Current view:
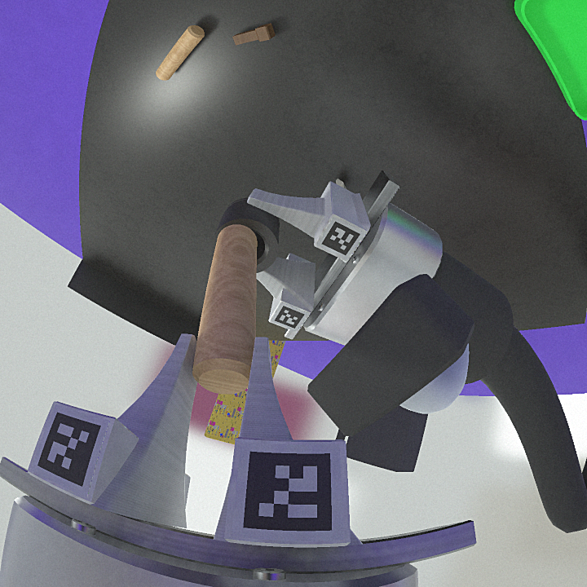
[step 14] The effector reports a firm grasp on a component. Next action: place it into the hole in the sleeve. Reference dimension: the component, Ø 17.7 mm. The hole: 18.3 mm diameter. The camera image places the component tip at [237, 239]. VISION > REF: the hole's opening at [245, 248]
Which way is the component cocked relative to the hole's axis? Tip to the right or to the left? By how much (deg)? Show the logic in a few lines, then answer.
Tip at [237, 239]
50 mm back along its center line: [228, 324]
If it were straight, that would be at [216, 324]
The difference has a component of 11.5 px to the right
At about 3.16 px/mm, that's 11.5 / 3.16 = 3.6 mm
Its rear end leans asin(3.6 / 50) = 4° that way, so its tip points to the left
Answer: 4° left
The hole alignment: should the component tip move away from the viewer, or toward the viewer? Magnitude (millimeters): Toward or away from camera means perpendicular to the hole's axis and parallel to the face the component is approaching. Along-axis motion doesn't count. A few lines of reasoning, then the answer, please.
Tip at [237, 239], hole at [245, 248]
Gap along the axis ≈ 0.7 mm
Pushed straight in, it lands at [237, 238]
Its miss has a component of 7.6 px toward the viewer
Scale that way ≈ 1.84 px/mm
Offset = 7.6 / 1.84 = 4.1 mm
Answer: 4.1 mm away
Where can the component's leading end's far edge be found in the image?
[234, 251]
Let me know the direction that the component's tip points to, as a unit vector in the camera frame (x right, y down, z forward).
[-0.09, -0.67, 0.74]
